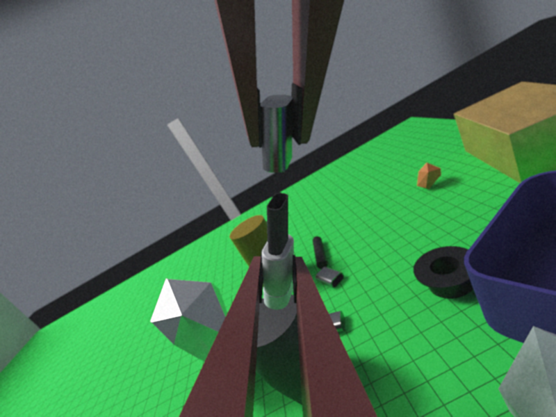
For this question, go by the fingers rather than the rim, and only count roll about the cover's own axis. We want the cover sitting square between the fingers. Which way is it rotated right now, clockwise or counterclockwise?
Right now it's rotated clockwise, by 24.0°.
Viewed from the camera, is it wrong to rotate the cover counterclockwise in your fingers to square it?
No
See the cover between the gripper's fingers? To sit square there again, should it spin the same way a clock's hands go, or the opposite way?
It should spin the opposite way to a clock's hands, by 24.0°.
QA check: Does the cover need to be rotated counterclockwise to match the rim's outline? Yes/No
No
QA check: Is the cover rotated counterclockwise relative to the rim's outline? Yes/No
Yes
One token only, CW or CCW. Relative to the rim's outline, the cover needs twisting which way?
CW
